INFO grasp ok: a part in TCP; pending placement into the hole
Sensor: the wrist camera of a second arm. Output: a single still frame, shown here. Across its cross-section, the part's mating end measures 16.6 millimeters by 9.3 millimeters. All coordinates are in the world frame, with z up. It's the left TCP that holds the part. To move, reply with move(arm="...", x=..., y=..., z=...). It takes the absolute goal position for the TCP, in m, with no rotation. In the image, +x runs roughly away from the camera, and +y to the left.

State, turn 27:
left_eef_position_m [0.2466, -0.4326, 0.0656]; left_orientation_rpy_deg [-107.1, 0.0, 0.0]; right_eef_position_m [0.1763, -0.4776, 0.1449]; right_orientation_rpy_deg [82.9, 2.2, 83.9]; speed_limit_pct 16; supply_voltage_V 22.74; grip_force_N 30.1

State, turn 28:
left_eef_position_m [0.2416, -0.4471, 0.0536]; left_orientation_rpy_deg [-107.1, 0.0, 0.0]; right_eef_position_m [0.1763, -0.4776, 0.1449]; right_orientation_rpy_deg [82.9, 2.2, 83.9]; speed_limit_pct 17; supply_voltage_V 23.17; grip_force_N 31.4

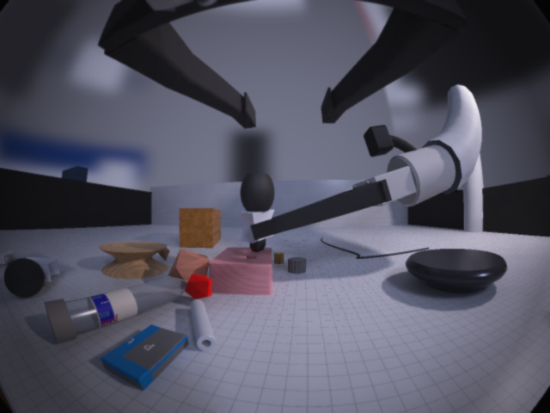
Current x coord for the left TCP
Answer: 0.2416 m
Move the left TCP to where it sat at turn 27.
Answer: move(arm="left", x=0.2466, y=-0.4326, z=0.0656)
